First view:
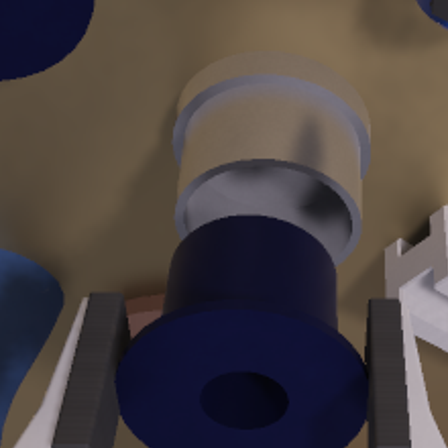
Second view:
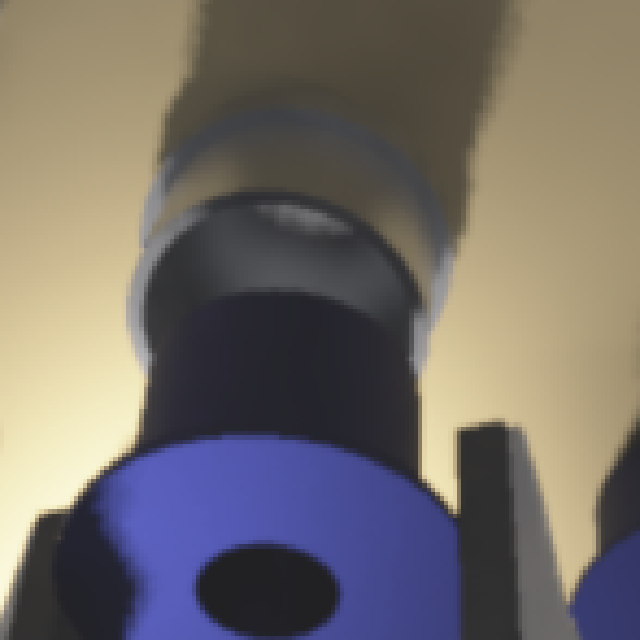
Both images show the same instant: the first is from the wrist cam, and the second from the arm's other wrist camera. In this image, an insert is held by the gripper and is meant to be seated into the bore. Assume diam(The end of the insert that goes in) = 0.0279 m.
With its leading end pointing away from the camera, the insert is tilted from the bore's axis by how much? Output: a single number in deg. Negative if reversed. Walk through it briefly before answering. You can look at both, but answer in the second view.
If it were straight, the insert would be seen about 31° from end-on
It's seen about 40° from end-on
Its back end leans 40 - 31 = 9° further from the camera, so its leading end points nearer to the camera
So: -9
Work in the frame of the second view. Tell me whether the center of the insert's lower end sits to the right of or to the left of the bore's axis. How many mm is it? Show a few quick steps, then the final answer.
Leading end at (285, 399), bore at (278, 330)
Gap along the axis ≈ 13.4 mm
Pushed straight in, it lands at (299, 337)
Its miss has a component of 21.7 px to the right
Scale that way ≈ 9.34 px/mm
Offset = 21.7 / 9.34 = 2.3 mm
So: 2.3 mm right
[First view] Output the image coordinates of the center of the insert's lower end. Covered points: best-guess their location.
(254, 280)
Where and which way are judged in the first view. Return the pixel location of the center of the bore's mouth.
(269, 225)
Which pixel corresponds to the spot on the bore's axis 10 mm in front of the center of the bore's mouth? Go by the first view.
(266, 269)
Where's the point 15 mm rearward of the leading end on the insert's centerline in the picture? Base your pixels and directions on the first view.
(249, 343)
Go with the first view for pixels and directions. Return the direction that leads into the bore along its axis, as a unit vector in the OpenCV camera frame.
[-0.05, -0.83, 0.56]
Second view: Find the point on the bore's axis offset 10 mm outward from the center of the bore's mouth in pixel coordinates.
(267, 376)
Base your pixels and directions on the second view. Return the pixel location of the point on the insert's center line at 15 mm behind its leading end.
(276, 501)
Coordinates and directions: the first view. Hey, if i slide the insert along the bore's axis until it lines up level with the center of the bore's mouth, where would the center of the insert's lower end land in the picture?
(257, 220)
